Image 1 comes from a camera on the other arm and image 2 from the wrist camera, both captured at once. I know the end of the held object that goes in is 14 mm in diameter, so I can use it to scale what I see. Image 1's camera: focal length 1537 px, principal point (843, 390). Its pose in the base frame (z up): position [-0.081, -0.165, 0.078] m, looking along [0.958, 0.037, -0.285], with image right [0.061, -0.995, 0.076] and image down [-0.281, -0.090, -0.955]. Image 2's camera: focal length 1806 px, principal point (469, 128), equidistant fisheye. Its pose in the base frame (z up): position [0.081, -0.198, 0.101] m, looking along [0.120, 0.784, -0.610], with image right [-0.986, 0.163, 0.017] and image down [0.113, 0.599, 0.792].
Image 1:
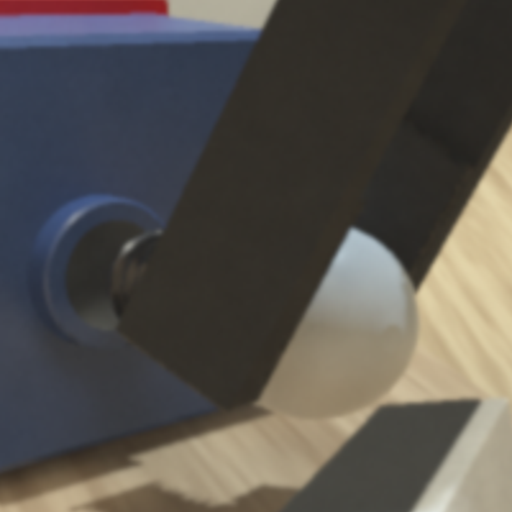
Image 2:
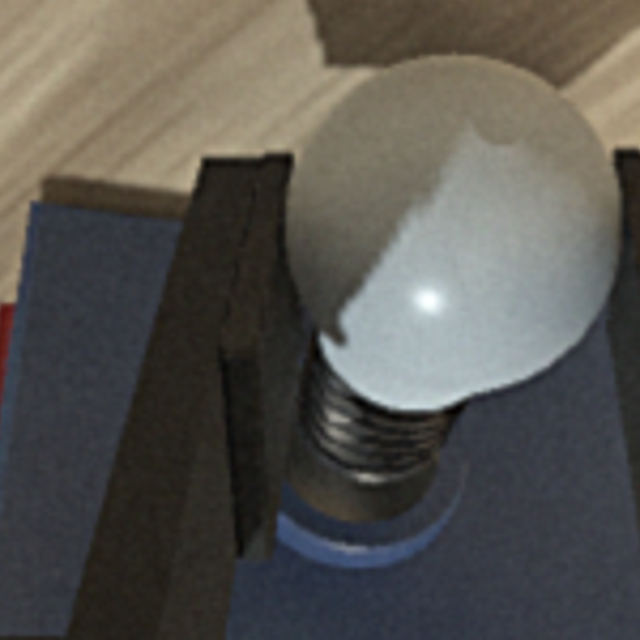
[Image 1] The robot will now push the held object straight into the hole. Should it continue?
Yes. It's lined up and straight, so slide it straight in.

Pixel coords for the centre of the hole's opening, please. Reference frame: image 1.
(115, 275)

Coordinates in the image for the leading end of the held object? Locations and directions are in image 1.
(150, 281)

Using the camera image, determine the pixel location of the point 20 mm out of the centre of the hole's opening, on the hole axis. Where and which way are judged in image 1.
(223, 301)

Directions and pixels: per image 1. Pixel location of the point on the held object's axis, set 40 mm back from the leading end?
(382, 336)

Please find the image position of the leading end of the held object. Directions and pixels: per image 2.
(369, 414)

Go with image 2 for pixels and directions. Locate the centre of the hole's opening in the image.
(357, 446)

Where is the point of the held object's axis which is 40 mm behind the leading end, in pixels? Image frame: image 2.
(492, 136)

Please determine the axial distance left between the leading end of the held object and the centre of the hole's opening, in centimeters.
0.64 cm

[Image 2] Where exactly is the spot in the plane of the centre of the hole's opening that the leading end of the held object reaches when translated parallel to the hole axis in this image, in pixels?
(354, 448)

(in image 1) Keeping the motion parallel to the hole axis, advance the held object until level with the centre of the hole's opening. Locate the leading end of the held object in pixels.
(116, 273)
